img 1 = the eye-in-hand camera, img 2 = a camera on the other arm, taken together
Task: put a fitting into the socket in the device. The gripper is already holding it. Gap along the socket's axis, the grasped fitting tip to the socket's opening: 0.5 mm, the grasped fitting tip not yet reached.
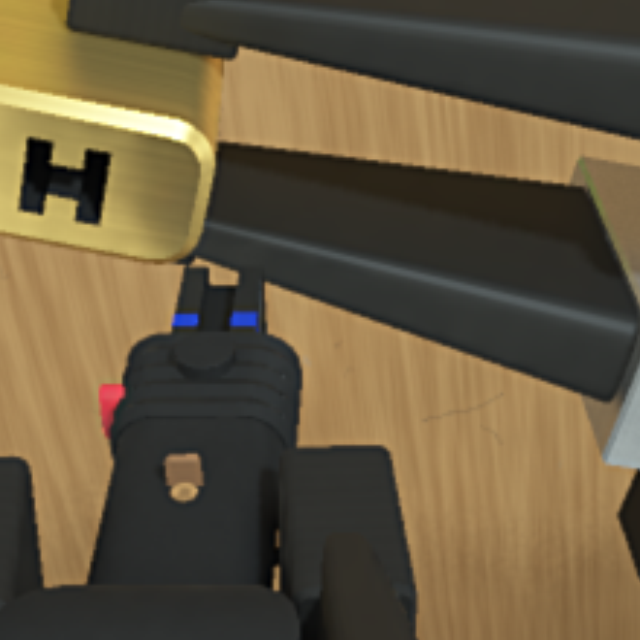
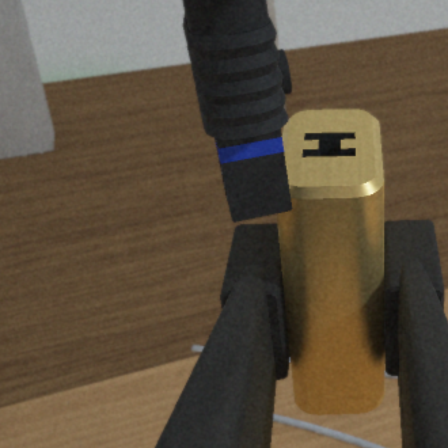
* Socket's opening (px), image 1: (64,182)
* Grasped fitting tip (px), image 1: (226,297)
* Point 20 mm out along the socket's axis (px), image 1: (33,296)
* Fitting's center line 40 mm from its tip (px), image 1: (178,599)
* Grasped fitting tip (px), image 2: (258,203)
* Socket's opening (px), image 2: (329,144)
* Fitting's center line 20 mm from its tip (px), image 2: (231,48)
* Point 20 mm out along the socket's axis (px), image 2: (323,8)
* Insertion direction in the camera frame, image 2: [0.00, 0.86, 0.52]
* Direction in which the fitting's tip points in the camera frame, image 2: [0.07, 0.87, 0.48]
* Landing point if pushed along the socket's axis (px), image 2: (258,206)
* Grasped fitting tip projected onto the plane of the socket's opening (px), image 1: (226,294)

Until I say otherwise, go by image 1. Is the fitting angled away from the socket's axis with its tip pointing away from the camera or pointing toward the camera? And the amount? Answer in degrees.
Toward, 3°

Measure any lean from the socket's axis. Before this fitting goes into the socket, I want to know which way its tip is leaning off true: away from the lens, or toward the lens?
Toward the lens

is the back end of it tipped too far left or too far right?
left

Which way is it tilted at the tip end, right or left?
right

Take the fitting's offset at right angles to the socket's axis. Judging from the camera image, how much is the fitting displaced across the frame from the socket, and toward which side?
16.4 mm toward the right

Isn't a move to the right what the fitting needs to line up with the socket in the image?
No

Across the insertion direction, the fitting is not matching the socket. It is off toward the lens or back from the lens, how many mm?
Back from the lens, 8.8 mm.

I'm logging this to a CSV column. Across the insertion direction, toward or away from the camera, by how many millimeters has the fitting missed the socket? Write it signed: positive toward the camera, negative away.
-8.8

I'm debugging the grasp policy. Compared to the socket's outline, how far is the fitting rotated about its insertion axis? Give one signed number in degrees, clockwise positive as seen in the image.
-15°

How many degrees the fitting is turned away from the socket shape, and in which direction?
15° counterclockwise

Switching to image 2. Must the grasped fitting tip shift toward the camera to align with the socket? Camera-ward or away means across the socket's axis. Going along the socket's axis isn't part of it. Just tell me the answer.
No
